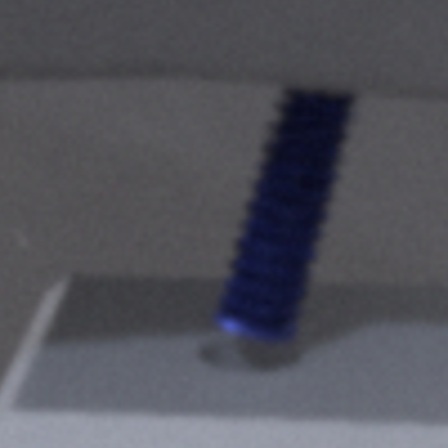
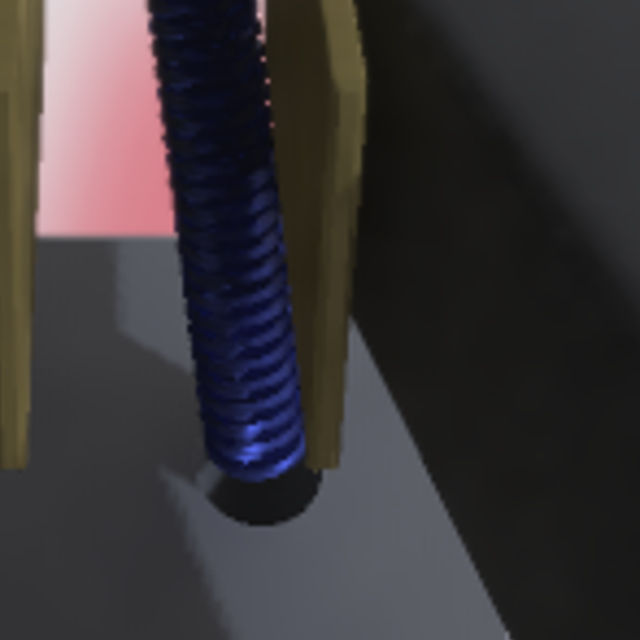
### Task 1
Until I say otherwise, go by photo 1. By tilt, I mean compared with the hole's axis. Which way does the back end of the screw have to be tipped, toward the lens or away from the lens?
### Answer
Toward the lens

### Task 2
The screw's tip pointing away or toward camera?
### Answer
toward

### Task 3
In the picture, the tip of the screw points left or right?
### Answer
left

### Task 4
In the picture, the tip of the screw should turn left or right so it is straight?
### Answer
right
